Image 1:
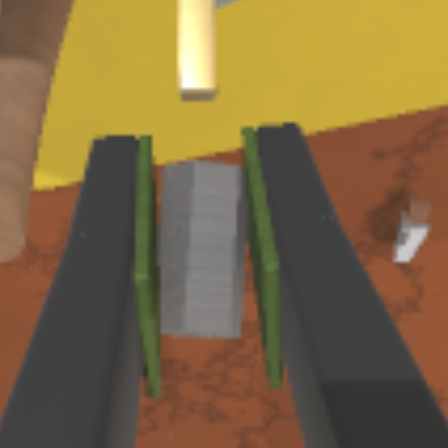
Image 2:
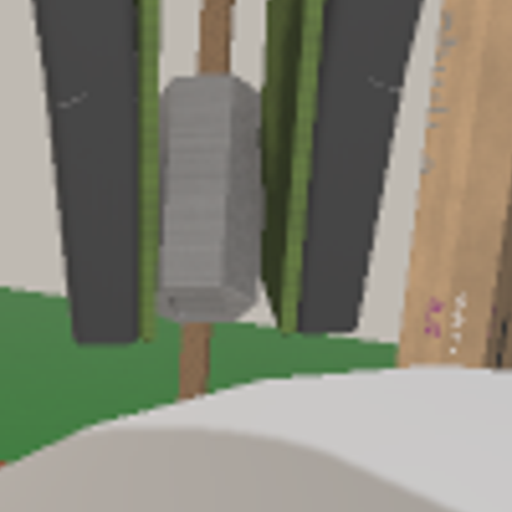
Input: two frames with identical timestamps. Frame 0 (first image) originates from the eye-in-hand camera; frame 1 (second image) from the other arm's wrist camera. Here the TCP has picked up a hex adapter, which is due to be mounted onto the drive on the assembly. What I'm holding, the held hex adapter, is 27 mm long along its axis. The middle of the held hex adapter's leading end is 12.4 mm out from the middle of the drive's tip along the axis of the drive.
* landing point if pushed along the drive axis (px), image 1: (206, 96)
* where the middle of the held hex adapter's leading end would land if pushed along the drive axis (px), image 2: (201, 403)
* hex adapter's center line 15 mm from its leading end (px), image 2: (205, 190)
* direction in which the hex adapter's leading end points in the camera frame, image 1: [0.07, -0.97, 0.25]
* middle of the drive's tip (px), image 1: (197, 97)
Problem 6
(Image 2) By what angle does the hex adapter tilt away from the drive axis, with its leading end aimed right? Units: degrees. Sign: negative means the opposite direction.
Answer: -5
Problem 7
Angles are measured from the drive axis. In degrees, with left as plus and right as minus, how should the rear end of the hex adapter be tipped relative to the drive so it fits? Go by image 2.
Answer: +5°
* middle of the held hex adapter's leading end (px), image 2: (198, 305)
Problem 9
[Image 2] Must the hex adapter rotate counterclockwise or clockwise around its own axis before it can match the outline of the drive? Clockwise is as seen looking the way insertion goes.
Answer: counterclockwise
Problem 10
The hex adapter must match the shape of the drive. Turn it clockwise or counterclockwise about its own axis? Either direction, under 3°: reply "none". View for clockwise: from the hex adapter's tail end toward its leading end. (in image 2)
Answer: counterclockwise
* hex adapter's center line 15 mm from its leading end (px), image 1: (201, 260)
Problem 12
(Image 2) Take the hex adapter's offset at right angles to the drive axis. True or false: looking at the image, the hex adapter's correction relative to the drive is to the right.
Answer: True
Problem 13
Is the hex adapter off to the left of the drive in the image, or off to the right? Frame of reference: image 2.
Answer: It's off to the left.
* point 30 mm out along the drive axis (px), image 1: (201, 277)
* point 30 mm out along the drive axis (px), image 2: (205, 173)
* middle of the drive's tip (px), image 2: (212, 404)
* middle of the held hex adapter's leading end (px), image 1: (207, 169)
